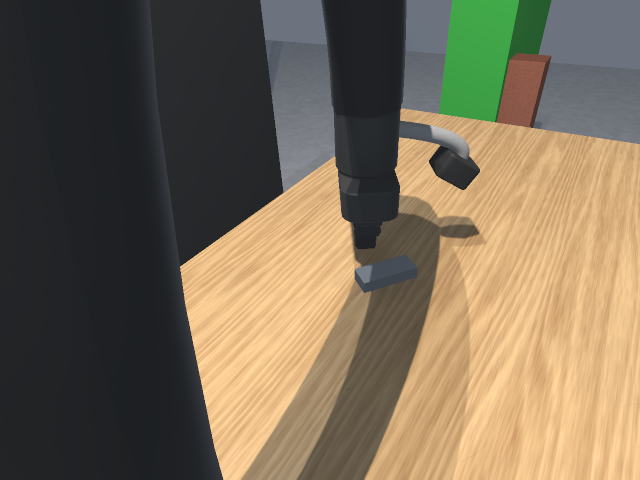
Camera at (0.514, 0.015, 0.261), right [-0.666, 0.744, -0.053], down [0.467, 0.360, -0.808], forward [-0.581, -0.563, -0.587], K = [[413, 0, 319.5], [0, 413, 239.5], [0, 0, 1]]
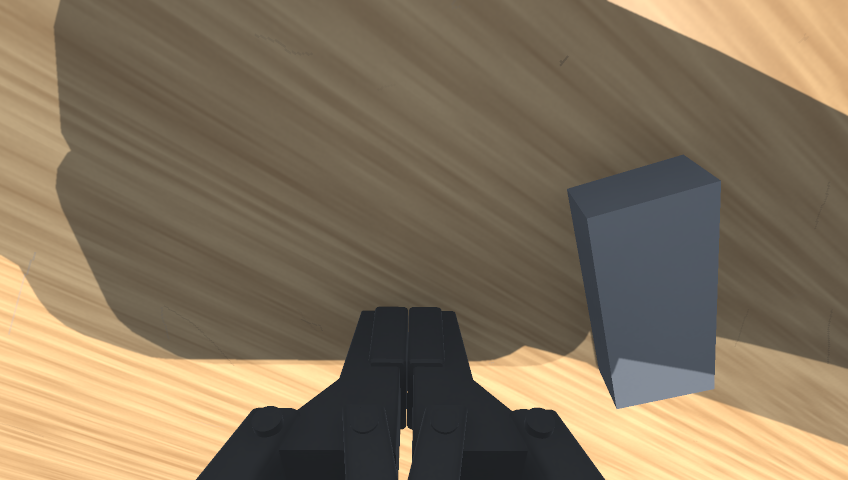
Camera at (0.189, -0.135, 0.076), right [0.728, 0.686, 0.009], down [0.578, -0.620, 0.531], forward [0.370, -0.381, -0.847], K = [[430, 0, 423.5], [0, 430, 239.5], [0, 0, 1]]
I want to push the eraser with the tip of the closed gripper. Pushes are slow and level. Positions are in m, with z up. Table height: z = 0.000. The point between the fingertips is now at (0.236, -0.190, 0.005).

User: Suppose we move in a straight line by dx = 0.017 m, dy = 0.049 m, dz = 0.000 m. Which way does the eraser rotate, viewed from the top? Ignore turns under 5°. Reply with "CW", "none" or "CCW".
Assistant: CW

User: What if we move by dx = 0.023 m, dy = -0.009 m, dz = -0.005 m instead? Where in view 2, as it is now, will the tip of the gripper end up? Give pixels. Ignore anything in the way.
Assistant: (450, 389)

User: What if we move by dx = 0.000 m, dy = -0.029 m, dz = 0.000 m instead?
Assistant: (331, 402)
